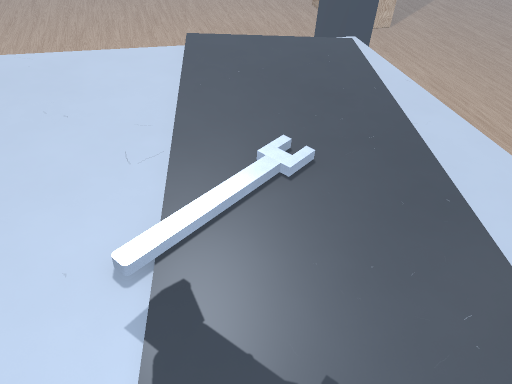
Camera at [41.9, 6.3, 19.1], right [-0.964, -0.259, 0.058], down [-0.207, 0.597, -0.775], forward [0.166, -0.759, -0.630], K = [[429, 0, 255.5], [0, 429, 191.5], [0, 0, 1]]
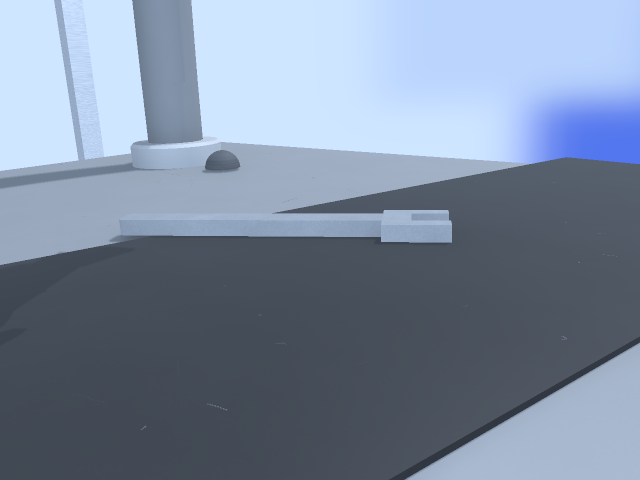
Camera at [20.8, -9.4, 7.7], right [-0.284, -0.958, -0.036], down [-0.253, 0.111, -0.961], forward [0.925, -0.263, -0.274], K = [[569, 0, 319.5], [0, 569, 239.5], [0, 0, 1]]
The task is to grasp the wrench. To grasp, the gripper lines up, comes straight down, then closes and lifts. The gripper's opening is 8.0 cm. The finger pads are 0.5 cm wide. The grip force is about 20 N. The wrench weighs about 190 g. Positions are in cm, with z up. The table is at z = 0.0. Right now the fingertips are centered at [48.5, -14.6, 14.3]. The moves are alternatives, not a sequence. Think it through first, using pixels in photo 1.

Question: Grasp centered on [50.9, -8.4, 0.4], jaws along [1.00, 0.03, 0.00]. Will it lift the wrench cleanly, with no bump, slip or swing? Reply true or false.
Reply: Open fingertips: [86, 245] and [219, 275]
Their height above the table: 0.4 cm
Way in: clear.
The fingers overlap it by 0.4 cm from their tips.
Width at the pads: 1.6 cm
Once gripped, the pads press on it about 20° from head-on.
Weight: about 190 g
Center of mass: [232, 190], 8.4 cm horizontally from the middle of where it's gripped
That's more twist than the pads can resist.
Answer: false

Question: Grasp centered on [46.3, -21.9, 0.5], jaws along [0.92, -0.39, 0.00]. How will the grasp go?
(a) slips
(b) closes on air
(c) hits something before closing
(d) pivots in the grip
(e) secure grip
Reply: Open fingertips: [242, 131] and [325, 170]
Their height above the table: 0.5 cm
Way in: clear.
The fingers overlap it by 0.3 cm from their tips.
Width at the pads: 3.1 cm
Once gripped, the pads press on it head-on.
Weight: about 190 g
Center of mass: [232, 190], 6.4 cm horizontally from the middle of where it's gripped
The pads can hold that.
Answer: e
